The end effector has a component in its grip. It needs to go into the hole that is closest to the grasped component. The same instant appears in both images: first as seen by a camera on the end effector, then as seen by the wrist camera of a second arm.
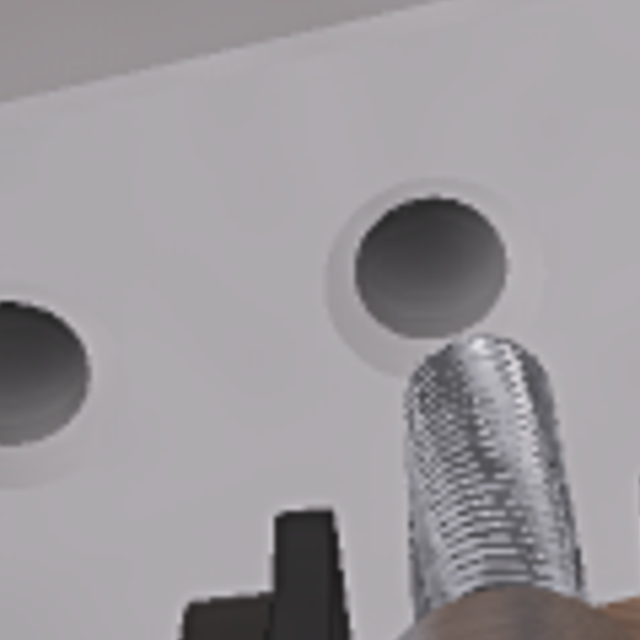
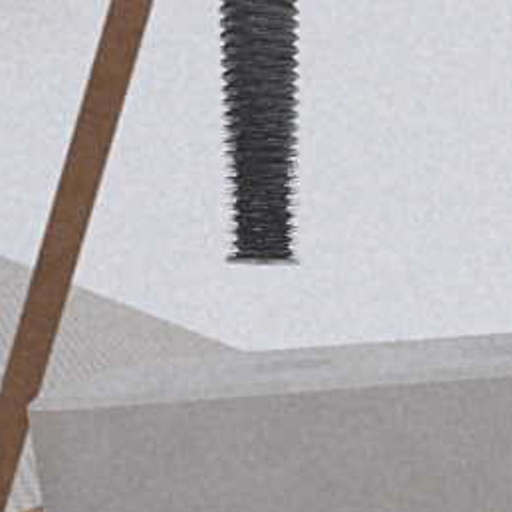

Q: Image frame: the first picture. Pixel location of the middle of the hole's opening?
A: (435, 281)
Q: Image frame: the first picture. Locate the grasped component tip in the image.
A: (478, 399)
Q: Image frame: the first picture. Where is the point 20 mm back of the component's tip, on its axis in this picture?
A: (497, 576)
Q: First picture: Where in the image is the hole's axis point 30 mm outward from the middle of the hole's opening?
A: (519, 516)
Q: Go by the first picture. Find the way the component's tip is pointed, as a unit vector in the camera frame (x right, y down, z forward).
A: [-0.16, -0.41, 0.90]
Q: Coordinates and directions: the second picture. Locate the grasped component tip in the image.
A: (263, 263)
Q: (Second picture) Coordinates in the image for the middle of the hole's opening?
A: (273, 366)
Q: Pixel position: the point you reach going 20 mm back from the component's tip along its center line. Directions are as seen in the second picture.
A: (260, 65)
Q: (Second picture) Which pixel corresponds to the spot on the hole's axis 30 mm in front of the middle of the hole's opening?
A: (239, 67)
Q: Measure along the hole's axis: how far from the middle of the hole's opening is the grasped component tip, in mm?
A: 10.6 mm
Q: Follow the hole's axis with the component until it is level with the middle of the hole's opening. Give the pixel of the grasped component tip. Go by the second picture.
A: (275, 364)
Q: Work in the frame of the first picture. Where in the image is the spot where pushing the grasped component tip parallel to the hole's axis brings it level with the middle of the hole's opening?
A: (451, 323)
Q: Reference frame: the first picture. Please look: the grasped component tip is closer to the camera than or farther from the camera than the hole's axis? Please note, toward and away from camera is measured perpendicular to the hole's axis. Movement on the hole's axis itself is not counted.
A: Farther
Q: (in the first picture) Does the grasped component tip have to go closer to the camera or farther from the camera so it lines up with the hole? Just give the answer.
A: Closer
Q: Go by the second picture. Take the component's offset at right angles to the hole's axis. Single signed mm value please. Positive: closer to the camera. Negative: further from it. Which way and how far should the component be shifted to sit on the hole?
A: 2.7
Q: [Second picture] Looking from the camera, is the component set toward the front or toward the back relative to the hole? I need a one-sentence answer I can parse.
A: It is set toward the back.
